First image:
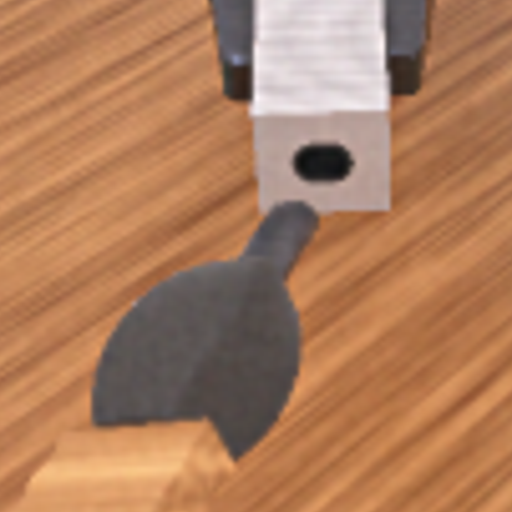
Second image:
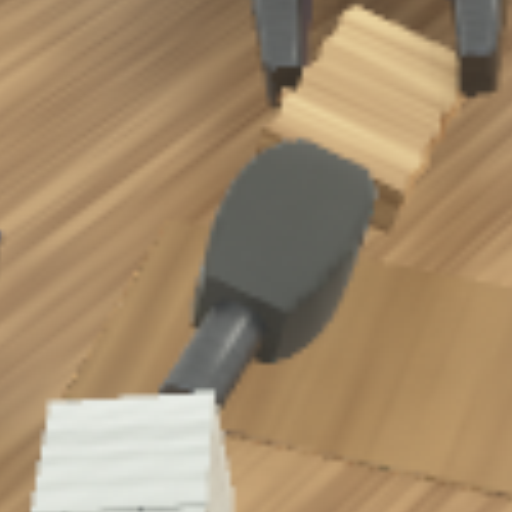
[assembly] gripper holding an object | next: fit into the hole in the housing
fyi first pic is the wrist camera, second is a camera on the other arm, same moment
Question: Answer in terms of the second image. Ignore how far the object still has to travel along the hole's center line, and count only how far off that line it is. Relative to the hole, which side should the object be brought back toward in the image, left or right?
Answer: Left
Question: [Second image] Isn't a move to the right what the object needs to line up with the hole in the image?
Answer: No
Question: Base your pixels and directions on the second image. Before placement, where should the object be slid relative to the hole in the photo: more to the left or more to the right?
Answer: It should be slid more to the left.
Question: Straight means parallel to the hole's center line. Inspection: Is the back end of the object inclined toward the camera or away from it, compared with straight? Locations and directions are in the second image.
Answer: The back end is inclined 5° toward the camera.
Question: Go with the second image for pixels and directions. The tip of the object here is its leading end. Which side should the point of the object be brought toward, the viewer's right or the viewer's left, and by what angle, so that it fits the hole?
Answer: The viewer's right, 20°
